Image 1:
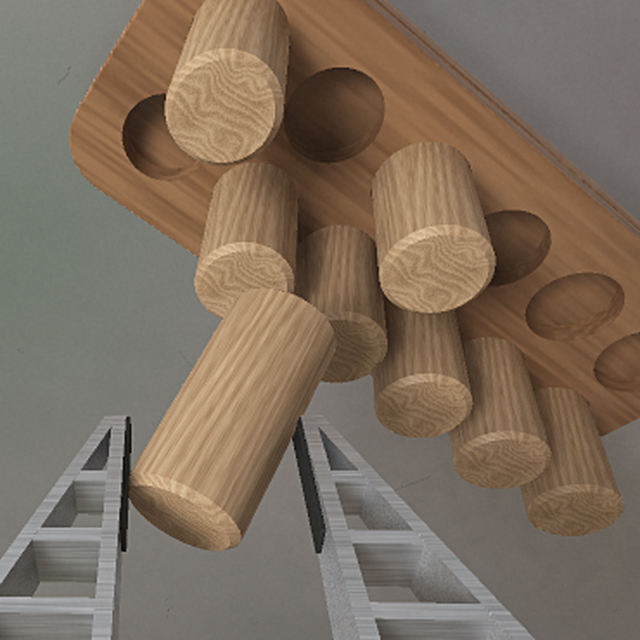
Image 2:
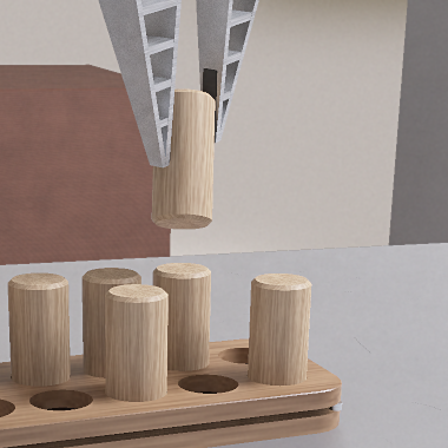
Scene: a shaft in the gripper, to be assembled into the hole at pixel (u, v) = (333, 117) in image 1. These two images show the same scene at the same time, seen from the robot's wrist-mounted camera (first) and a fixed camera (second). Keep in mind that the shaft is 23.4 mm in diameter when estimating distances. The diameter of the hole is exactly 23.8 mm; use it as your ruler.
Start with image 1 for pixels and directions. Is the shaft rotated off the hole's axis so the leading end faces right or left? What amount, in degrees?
20° right

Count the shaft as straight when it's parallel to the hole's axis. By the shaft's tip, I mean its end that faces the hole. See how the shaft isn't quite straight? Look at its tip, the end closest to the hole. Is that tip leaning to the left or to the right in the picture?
Right

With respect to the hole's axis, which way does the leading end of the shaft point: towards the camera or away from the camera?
Towards

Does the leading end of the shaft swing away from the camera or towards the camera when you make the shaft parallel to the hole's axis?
Away

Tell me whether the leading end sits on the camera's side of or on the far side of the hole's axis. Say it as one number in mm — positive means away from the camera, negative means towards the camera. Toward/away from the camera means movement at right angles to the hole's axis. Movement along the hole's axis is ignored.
17

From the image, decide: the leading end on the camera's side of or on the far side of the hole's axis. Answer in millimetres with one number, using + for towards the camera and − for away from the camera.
-17
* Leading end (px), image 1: [284, 324]
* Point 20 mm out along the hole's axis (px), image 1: [334, 155]
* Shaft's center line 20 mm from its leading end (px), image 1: [245, 396]
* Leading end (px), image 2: [181, 224]
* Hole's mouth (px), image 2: [208, 383]
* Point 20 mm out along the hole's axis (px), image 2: [209, 334]
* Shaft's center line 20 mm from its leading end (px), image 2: [183, 172]
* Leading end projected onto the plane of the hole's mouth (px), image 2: [179, 370]
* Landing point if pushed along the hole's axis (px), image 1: [292, 185]
